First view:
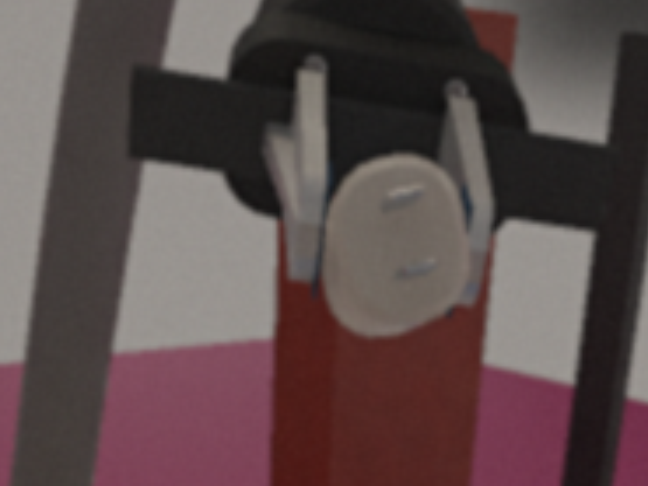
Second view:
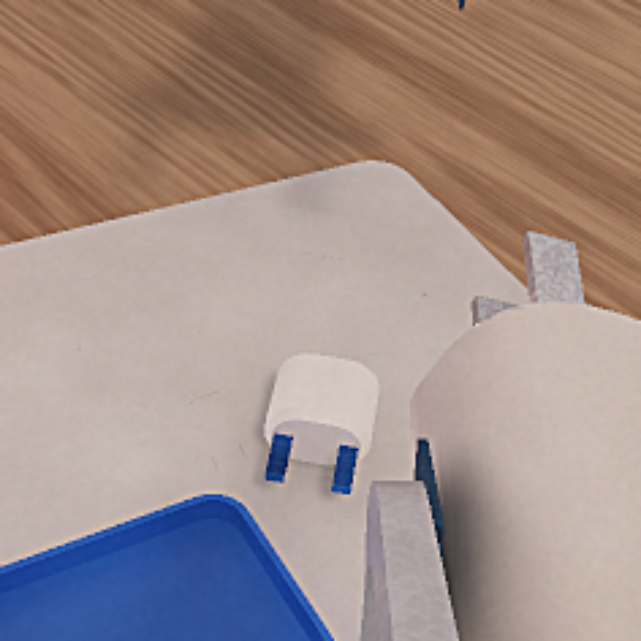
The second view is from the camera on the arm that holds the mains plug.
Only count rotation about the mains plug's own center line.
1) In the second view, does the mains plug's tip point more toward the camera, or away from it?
away
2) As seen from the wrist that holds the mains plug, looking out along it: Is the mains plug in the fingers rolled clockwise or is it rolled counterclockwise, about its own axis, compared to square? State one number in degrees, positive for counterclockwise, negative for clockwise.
-19
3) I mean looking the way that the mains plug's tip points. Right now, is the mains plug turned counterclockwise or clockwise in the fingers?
clockwise
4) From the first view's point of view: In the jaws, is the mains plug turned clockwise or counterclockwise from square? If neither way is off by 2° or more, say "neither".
counterclockwise
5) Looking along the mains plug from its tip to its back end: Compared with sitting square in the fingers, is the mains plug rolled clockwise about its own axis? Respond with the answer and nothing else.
no
